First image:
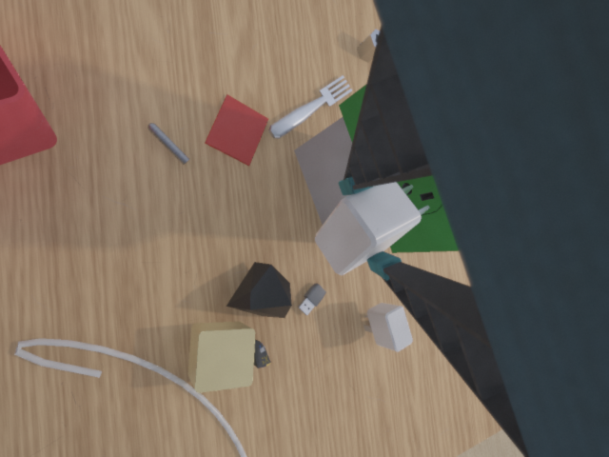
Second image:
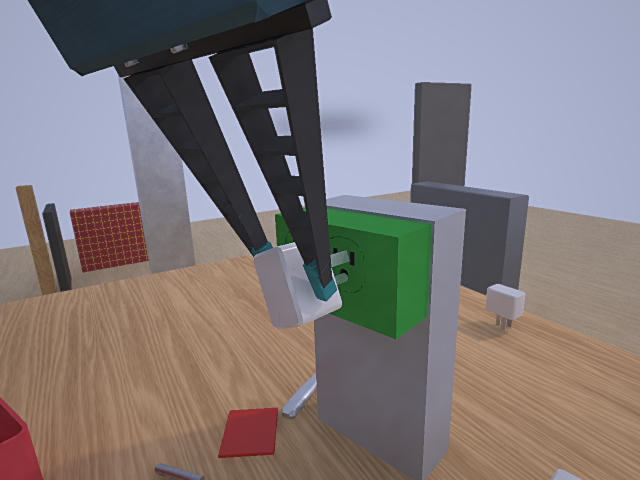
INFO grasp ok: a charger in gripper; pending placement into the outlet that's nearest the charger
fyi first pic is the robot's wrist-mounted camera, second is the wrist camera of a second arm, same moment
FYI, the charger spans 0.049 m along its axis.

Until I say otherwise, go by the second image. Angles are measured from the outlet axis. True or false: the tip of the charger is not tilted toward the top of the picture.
True
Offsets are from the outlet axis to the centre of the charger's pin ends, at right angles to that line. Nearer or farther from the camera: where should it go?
farther
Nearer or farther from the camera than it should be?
nearer
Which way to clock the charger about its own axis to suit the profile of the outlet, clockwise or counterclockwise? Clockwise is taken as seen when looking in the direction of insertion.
clockwise
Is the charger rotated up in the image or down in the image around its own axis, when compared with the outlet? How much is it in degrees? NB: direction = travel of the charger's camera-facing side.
up, 24 deg
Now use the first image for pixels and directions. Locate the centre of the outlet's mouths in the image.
[415, 186]
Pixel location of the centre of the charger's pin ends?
[411, 204]
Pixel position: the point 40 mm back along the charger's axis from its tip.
[354, 233]
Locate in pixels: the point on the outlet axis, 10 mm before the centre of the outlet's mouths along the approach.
[402, 192]
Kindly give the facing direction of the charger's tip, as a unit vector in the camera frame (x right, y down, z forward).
[0.79, -0.36, 0.50]
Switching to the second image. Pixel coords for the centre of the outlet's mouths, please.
[343, 264]
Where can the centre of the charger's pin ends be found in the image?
[342, 267]
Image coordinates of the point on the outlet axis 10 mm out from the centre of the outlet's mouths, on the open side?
[332, 269]
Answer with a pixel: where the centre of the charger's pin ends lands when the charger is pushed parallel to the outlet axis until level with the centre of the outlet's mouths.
[353, 262]
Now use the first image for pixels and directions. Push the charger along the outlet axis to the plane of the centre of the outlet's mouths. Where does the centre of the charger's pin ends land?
[424, 198]
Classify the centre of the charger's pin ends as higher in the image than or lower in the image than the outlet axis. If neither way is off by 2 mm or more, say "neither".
lower
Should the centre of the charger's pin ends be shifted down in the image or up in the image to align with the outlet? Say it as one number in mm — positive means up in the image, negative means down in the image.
8
